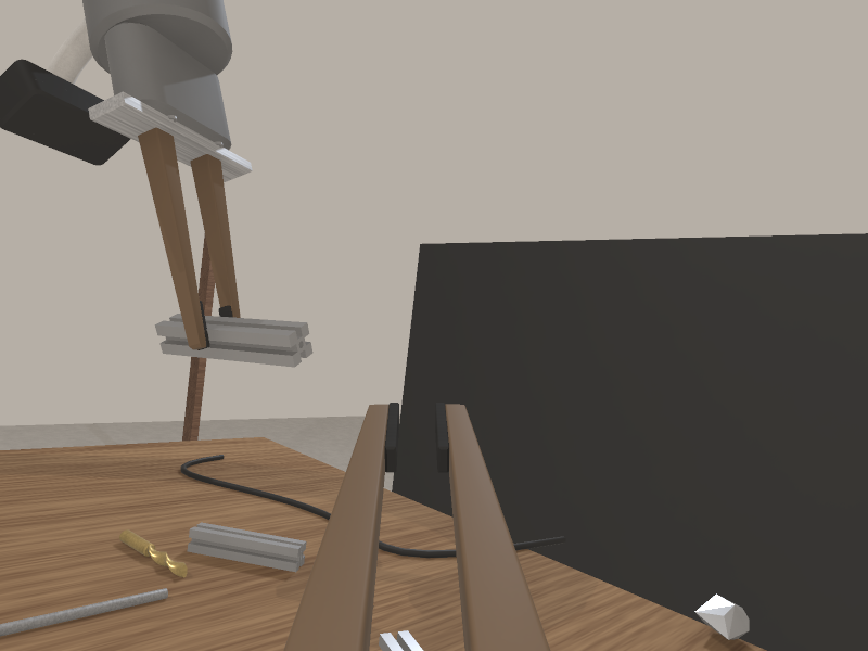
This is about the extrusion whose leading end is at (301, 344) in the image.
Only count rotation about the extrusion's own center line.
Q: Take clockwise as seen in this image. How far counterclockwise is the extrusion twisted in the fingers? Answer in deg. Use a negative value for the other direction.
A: 27
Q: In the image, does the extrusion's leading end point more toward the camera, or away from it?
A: Toward
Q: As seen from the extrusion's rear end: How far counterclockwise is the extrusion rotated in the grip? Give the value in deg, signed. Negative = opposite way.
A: -27
